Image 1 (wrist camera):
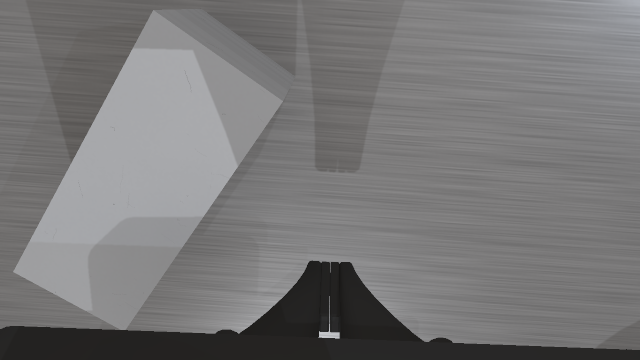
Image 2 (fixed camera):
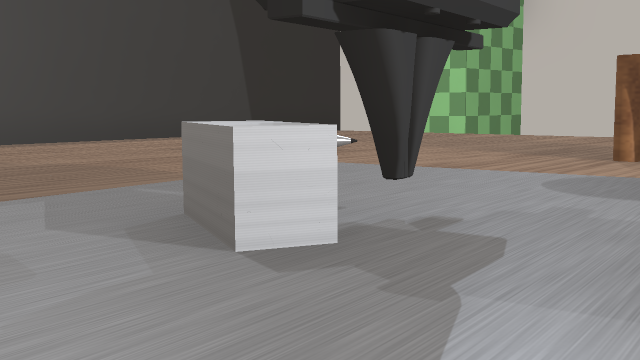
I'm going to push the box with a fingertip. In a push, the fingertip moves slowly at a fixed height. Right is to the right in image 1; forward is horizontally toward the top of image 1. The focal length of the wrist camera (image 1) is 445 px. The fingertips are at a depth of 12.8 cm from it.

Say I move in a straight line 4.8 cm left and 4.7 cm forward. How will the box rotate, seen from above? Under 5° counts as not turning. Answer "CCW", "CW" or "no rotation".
CCW

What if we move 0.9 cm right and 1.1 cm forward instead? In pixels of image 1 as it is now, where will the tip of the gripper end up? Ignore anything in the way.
(363, 235)
